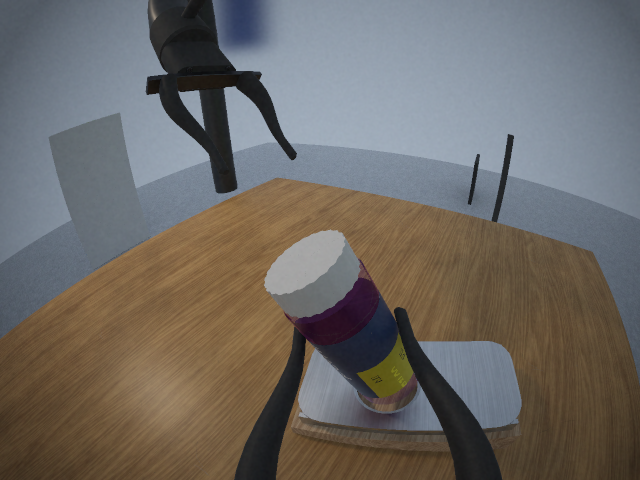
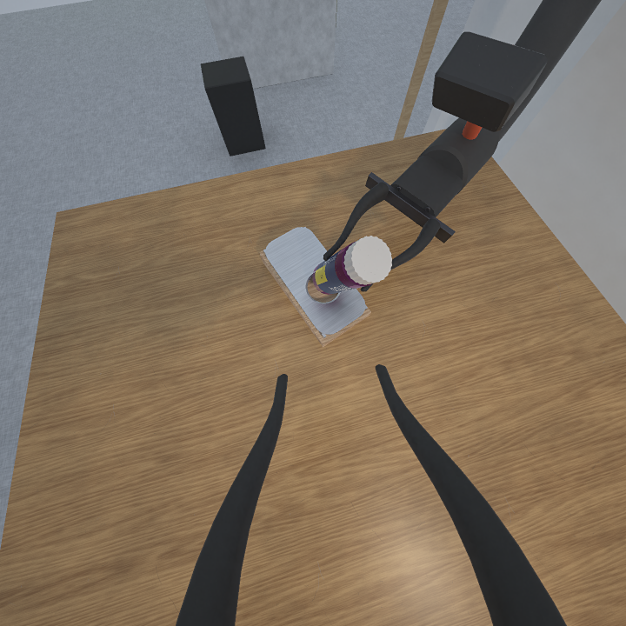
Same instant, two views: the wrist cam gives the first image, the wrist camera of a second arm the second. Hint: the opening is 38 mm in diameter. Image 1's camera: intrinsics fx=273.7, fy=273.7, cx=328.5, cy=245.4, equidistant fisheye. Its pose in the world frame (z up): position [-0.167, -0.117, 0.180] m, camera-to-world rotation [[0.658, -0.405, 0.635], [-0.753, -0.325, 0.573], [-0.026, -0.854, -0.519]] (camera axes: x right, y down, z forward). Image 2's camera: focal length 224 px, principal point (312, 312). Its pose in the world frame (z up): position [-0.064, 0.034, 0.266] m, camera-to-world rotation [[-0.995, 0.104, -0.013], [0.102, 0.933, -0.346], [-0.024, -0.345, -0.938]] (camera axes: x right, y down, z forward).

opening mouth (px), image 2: (323, 286)
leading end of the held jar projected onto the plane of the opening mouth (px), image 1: (388, 389)
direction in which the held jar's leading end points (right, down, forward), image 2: [-0.31, 0.01, 0.95]
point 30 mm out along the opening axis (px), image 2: (325, 275)
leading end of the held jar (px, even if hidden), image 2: (327, 278)
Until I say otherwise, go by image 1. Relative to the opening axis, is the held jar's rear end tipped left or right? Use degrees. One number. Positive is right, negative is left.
-21
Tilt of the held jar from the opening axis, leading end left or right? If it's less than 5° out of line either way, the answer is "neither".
right
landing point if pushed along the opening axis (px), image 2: (326, 284)
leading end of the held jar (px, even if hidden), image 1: (389, 376)
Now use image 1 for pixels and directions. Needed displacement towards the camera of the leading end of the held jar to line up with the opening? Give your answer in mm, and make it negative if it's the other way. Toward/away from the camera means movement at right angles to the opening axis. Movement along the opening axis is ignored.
-4.6
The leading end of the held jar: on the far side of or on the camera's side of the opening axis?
camera's side
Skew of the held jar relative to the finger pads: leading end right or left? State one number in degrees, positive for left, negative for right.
-22
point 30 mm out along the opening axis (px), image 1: (389, 355)
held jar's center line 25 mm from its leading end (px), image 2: (336, 274)
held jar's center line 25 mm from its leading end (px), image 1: (373, 355)
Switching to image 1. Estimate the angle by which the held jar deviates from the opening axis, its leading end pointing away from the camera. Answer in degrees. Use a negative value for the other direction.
+5
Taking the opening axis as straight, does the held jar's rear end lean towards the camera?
yes
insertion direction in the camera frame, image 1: [0.12, 0.86, 0.50]
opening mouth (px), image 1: (387, 383)
